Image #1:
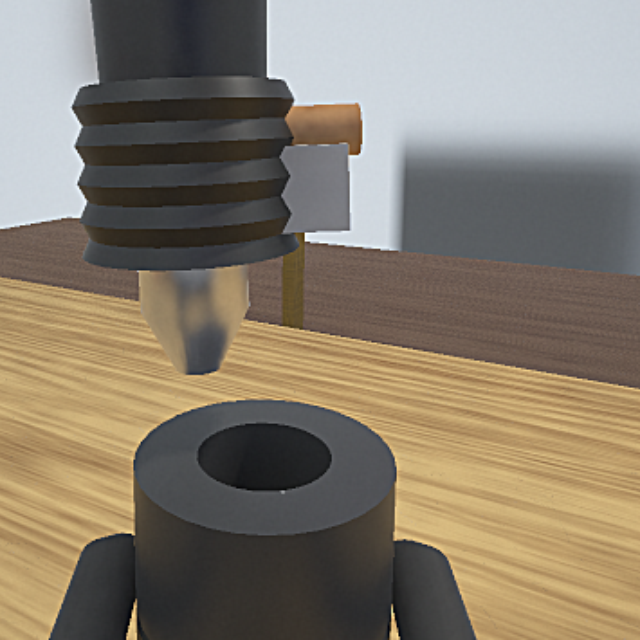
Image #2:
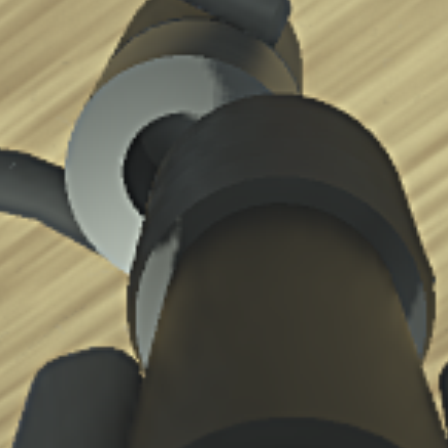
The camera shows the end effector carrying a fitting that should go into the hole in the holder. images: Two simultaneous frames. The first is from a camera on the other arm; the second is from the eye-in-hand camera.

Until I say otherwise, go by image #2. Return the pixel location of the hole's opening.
(185, 173)
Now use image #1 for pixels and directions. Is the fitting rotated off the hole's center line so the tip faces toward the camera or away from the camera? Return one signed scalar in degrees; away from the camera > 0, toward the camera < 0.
-1
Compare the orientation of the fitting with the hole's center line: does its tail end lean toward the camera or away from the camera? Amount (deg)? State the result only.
away, 1 degree
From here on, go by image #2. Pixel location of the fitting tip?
(275, 166)
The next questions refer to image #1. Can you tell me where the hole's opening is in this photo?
(264, 453)
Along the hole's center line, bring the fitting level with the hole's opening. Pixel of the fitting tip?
(198, 419)
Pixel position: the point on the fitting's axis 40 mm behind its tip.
(180, 28)
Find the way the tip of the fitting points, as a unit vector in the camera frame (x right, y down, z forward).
[0.04, 0.99, 0.12]
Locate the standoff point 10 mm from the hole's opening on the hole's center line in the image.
(264, 366)
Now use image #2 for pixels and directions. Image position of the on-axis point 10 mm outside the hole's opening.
(176, 210)
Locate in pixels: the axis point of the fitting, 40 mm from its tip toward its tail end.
(282, 362)
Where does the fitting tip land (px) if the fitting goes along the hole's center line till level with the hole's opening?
(276, 143)
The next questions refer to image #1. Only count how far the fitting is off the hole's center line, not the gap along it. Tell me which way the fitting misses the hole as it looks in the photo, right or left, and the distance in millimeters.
Left, 7.6 millimeters
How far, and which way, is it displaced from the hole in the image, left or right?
7.6 mm left
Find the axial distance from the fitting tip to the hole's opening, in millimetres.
6.8 mm
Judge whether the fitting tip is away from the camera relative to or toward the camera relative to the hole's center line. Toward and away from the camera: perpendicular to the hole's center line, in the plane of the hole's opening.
away
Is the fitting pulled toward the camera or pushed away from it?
pushed
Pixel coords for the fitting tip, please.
(198, 366)
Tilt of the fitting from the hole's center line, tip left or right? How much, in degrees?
right, 3 degrees
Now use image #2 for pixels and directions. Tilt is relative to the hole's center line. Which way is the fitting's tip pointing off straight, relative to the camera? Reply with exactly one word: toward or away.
away
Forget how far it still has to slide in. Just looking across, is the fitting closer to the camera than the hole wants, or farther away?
closer
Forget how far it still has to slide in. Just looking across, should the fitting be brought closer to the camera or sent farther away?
farther away
